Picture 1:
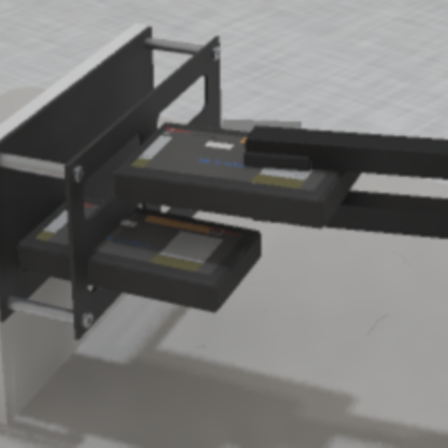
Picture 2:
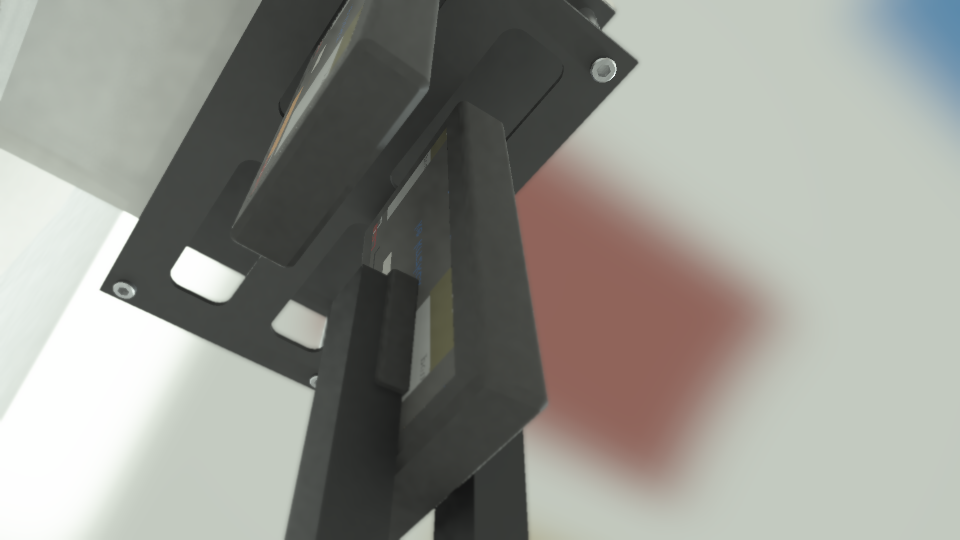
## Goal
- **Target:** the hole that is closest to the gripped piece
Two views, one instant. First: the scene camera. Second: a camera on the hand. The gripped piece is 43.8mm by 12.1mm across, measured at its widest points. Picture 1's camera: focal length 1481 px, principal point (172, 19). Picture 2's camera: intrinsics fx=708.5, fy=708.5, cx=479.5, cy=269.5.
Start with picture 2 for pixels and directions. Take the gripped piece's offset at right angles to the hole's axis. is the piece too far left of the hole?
yes
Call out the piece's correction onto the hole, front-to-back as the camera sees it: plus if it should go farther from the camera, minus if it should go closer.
-13 mm
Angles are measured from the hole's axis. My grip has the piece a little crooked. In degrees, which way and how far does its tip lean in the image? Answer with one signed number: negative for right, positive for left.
2.7°
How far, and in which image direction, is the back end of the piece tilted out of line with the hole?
2.7° to the right
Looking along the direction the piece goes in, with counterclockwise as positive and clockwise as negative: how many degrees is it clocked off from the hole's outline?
2.8°
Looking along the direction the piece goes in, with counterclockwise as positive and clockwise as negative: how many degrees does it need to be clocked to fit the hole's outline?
-2.8°
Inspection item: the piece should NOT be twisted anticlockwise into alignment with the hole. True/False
True
